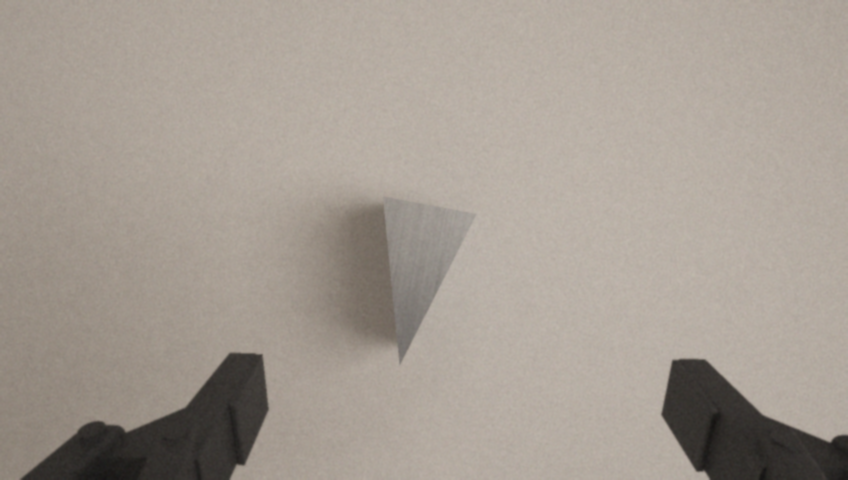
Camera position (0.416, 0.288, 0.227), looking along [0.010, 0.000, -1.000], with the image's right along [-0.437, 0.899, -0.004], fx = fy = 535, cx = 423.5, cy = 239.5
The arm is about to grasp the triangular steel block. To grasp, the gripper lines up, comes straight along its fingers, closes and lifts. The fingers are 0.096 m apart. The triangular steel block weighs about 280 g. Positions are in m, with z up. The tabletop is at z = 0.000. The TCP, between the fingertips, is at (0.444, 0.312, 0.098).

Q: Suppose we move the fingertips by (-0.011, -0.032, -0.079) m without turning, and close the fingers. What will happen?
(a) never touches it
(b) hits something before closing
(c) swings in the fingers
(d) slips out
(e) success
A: e

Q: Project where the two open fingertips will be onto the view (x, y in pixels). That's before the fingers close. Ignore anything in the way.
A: (265, 264) and (512, 267)

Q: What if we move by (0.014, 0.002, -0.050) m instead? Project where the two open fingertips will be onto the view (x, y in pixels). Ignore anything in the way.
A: (298, 382) and (586, 386)

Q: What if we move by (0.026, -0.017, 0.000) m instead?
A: (155, 446) and (553, 451)

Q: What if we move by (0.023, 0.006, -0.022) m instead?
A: (274, 441) and (613, 445)
